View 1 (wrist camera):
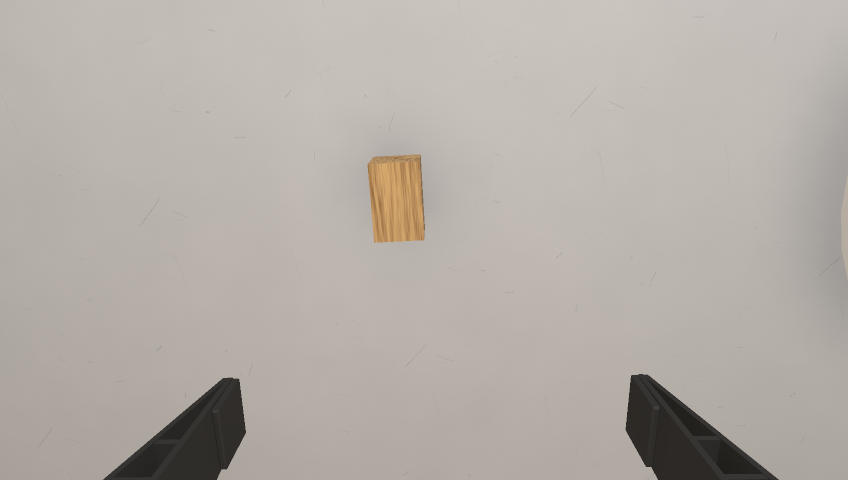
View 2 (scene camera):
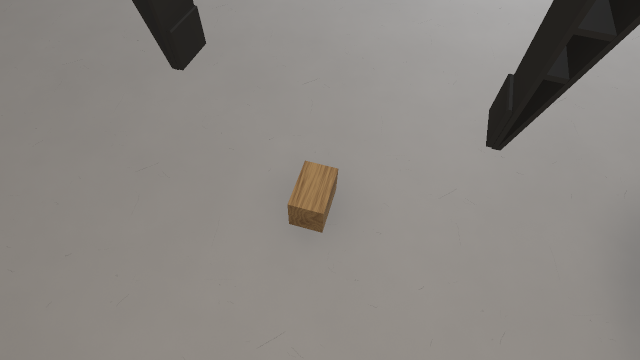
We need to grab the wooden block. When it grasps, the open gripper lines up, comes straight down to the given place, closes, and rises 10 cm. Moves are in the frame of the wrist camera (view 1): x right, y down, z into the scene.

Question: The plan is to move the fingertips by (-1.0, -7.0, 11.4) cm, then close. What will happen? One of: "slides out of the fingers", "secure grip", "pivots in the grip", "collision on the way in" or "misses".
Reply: secure grip

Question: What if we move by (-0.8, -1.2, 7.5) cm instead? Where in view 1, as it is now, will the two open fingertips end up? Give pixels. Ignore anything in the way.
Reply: (282, 323) and (540, 320)

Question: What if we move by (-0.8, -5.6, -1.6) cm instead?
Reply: (192, 201) and (620, 196)
